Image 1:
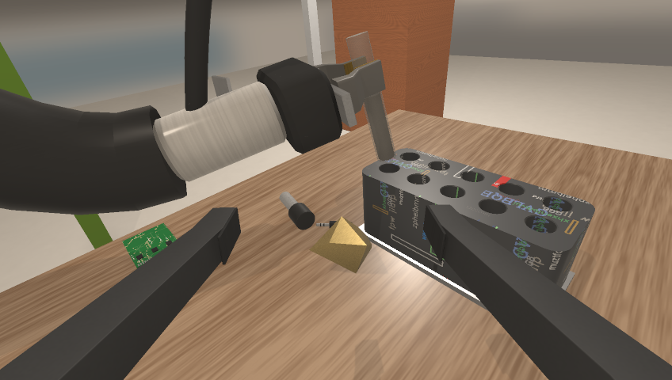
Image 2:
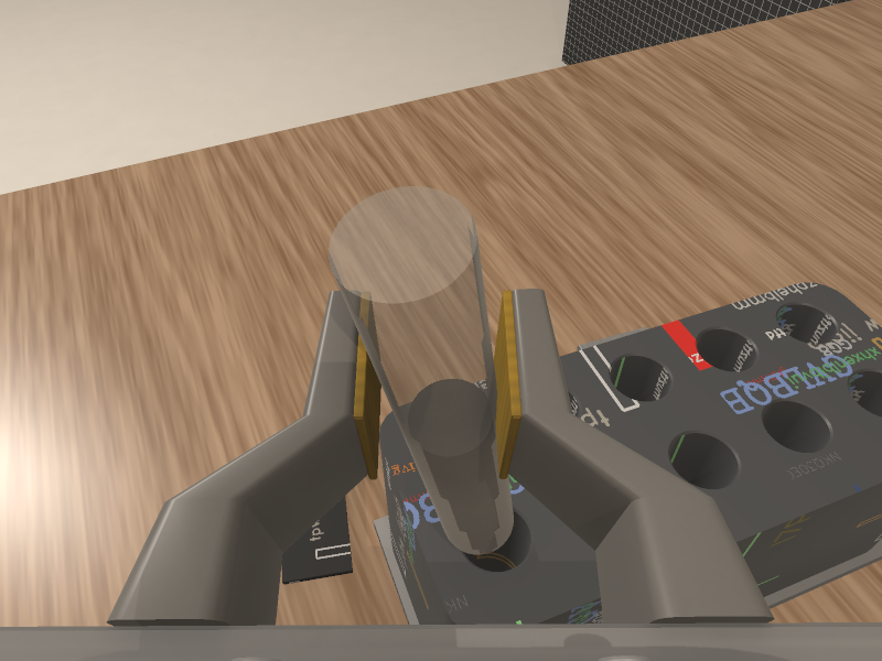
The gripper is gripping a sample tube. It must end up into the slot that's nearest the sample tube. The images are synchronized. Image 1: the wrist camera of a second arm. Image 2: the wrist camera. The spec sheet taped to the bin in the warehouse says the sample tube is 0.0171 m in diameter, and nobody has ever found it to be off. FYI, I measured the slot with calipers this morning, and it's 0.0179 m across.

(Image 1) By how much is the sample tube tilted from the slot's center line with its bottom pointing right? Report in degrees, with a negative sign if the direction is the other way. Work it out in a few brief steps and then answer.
Bottom at (386, 157)
50 mm back along its center line: (373, 104)
If it were straight, that would be at (387, 102)
The difference has a component of 13.8 px left
At about 1.23 px/mm, that's 13.8 / 1.23 = 11.2 mm
Its top leans asin(11.2 / 50) = 13° that way, so its bottom points right
So: 13
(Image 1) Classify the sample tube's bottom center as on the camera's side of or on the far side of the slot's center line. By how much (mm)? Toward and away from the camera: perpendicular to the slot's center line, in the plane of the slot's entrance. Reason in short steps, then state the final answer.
Image 1: bottom at (386, 157), slot at (389, 168)
Image 2: bottom at (478, 519), slot at (495, 536)
Let g be the gap along the axis, d the offset away from image 1's camera, and s the offset to the right in image 1
s ≈ -2.2 mm
In image 1 it looks 9.1 mm out along the axis: 0.89 g + 0.46 d = 9.1
In image 2 it looks -4.5 mm across the axis (right is positive): -0.94 d + 0.35 s = -4.5
Solving: g = 8.2 mm, d = 4.0 mm
So: Far side, 4.0 mm
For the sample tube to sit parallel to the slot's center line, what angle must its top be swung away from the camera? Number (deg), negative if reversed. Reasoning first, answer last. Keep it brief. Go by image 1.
If it were straight, the sample tube would be seen about 64° from end-on
It's seen about 66° from end-on
Its top leans 66 - 64 = 2° away from the camera, so its bottom points towards the camera
So: -2
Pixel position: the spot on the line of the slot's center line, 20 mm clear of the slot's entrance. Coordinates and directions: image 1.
(389, 147)
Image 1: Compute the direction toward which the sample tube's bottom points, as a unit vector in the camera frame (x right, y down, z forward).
[0.29, 0.84, 0.45]
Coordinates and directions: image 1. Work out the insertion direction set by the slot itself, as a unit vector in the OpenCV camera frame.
[0.07, 0.85, 0.51]
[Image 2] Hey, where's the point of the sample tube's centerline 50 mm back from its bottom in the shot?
(455, 435)
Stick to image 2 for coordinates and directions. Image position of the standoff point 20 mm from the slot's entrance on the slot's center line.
(500, 495)
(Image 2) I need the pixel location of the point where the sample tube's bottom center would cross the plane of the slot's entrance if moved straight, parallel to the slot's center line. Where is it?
(477, 535)
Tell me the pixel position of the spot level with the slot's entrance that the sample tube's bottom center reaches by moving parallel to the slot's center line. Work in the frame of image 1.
(386, 166)
